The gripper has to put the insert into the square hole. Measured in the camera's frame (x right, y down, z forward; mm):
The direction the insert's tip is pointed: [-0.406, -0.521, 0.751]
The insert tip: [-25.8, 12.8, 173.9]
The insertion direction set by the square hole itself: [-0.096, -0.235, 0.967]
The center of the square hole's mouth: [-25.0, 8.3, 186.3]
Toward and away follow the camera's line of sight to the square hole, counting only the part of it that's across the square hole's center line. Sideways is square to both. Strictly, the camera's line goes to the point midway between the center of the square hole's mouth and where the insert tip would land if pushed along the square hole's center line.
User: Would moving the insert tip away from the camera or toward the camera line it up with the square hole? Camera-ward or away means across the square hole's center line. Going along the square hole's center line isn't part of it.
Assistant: toward

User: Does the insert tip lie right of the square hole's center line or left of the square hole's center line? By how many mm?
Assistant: left, 2 mm

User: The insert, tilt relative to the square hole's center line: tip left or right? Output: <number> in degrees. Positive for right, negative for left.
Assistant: -22

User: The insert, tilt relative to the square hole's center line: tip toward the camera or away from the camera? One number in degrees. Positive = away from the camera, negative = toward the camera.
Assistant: -17
